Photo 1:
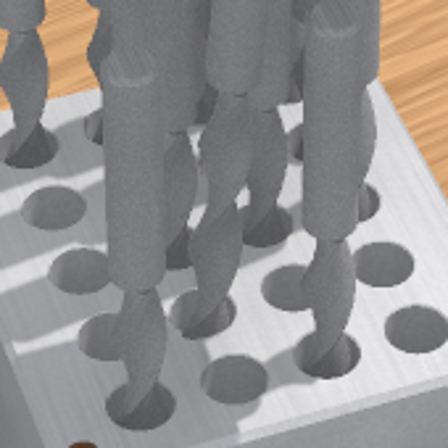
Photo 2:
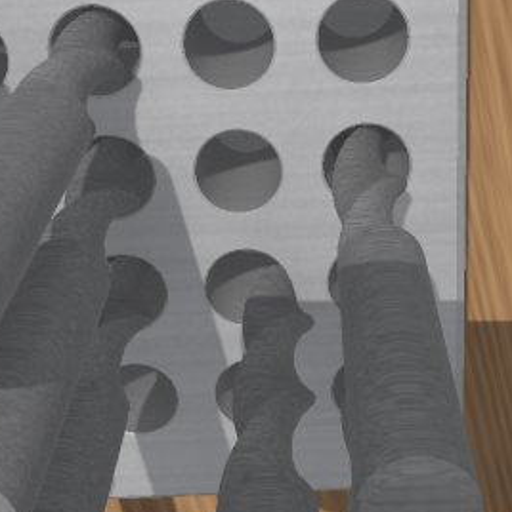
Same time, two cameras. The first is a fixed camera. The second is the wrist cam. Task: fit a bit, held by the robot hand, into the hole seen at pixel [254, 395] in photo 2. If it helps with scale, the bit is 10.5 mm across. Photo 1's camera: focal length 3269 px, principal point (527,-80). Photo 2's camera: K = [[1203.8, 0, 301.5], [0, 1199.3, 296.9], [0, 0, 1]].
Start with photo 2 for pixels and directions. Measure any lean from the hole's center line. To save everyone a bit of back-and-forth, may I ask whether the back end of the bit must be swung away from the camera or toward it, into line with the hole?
Away
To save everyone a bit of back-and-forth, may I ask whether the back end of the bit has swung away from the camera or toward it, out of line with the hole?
Toward
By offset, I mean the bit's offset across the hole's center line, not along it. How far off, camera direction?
18.2 mm too close to the camera.
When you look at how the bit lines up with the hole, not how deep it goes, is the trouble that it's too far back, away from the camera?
No
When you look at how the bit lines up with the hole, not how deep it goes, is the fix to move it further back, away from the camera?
Yes
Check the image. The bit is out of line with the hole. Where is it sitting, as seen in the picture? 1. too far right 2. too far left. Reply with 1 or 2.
1
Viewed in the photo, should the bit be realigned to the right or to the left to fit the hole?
Left
